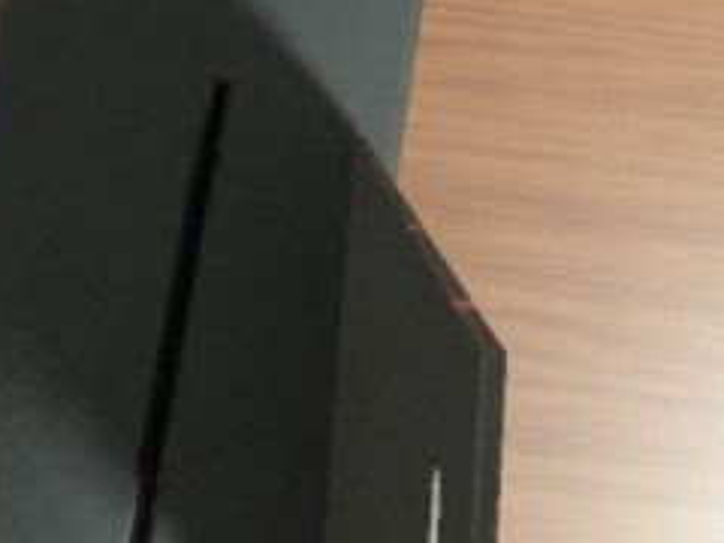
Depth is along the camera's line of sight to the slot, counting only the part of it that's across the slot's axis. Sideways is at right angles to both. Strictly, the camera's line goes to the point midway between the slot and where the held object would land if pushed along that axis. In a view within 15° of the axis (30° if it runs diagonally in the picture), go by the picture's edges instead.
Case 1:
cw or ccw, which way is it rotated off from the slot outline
ccw

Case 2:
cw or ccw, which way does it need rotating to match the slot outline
cw

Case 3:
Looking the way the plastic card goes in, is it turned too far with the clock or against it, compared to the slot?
Against it

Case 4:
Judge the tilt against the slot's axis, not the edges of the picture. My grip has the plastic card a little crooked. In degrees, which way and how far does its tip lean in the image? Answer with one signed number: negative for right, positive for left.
5°

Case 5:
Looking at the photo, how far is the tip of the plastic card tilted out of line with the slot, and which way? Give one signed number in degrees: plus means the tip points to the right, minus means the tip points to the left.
-5°

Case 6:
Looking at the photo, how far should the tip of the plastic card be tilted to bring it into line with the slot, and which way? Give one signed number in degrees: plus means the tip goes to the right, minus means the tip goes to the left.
5°

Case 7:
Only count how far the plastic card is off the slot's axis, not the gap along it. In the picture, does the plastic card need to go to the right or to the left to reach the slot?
It needs to go to the left.

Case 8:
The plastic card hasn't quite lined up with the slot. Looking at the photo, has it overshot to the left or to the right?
It has overshot to the right.
